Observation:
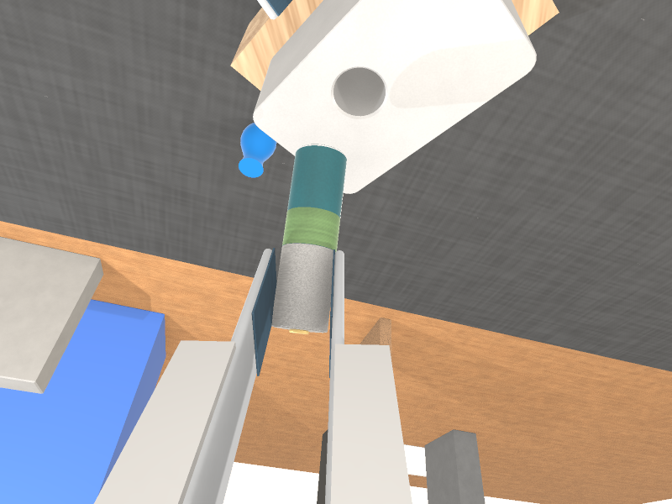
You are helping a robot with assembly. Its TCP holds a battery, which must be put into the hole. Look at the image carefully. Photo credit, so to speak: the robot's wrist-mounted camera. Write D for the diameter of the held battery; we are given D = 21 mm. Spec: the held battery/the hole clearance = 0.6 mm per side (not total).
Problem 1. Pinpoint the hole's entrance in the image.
(359, 94)
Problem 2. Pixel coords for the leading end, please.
(321, 156)
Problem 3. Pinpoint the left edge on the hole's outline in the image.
(333, 91)
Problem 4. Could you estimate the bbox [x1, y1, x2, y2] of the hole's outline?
[333, 69, 385, 117]
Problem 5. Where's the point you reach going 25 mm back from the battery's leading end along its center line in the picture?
(313, 214)
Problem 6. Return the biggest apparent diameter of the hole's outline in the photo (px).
52 px
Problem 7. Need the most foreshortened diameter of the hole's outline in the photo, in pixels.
48 px
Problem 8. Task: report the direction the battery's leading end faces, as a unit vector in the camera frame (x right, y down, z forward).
[0.11, -0.97, 0.22]
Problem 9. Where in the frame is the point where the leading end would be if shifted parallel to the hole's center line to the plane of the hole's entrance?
(326, 117)
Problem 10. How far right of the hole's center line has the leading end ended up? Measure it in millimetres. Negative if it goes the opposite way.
-12.9
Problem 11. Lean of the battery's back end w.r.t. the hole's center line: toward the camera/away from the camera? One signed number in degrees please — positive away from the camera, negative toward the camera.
26
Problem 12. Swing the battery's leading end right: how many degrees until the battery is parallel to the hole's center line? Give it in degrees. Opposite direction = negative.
-1
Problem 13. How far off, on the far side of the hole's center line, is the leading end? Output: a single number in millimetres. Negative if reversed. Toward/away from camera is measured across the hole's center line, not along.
13.1
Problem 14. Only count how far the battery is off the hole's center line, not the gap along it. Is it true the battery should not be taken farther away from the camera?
Yes
